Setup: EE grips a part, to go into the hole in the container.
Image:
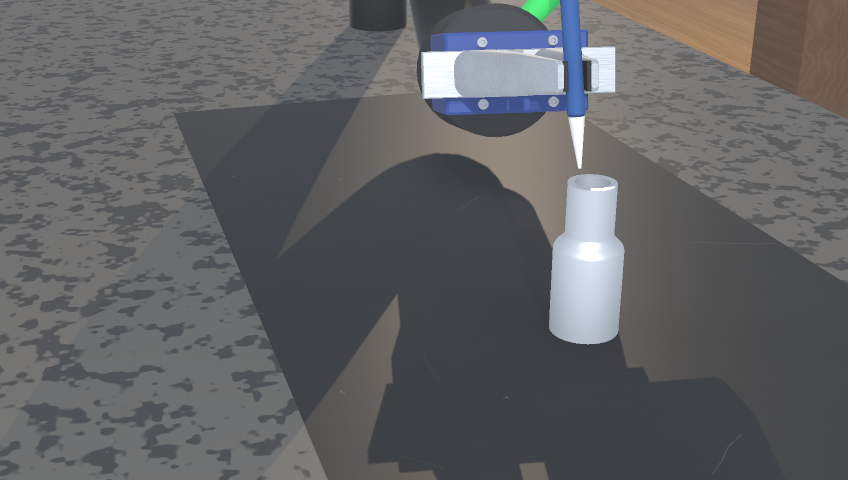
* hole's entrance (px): (592, 182)
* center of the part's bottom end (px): (579, 168)
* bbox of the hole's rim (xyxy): [574, 176, 610, 188]
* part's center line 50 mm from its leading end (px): (571, 38)
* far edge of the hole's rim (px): (593, 176)
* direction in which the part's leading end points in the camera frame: [0.08, 0.99, 0.15]
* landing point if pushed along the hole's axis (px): (579, 178)

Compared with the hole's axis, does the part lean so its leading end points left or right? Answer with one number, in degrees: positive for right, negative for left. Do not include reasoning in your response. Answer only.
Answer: 6.9

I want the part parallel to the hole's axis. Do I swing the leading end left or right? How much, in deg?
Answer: left, 6.9°

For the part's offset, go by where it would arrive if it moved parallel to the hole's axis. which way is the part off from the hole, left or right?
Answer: left

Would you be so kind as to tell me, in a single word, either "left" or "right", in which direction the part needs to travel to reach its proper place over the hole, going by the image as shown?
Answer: right

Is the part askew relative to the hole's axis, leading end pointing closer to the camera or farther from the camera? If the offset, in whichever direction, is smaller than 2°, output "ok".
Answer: closer

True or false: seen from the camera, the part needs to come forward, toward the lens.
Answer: True
